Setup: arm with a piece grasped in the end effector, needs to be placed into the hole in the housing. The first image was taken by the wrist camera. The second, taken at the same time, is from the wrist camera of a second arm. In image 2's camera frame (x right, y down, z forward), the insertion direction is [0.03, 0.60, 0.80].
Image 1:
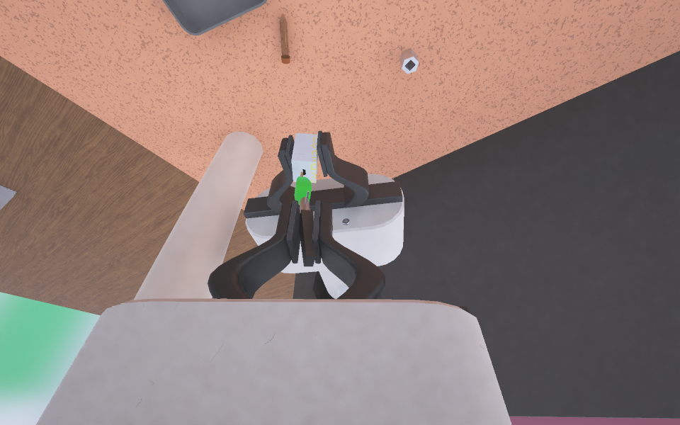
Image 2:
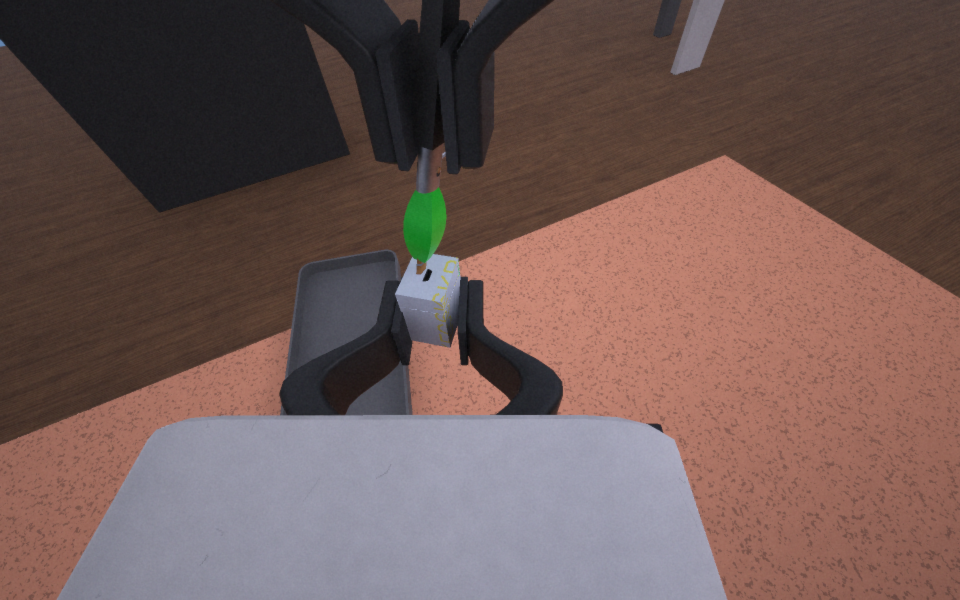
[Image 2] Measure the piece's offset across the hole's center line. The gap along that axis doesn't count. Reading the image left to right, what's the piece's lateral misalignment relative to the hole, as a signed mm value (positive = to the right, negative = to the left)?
-1 mm

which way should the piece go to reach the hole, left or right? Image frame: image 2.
right

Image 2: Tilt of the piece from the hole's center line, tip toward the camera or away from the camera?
Toward

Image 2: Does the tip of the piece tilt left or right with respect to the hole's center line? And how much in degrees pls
Left, 13.0 degrees

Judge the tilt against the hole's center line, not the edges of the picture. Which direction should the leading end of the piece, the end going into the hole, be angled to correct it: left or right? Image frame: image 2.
right
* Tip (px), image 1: (301, 174)
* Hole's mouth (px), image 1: (304, 172)
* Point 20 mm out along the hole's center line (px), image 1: (300, 199)
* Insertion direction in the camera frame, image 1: [0.00, -0.79, 0.61]
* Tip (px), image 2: (421, 270)
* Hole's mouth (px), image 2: (427, 275)
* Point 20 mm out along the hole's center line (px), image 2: (415, 219)
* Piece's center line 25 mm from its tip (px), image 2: (427, 186)
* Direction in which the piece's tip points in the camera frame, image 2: [-0.16, 0.71, 0.68]
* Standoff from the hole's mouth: 2 mm
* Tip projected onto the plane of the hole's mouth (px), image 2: (422, 275)
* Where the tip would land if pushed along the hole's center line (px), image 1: (301, 172)
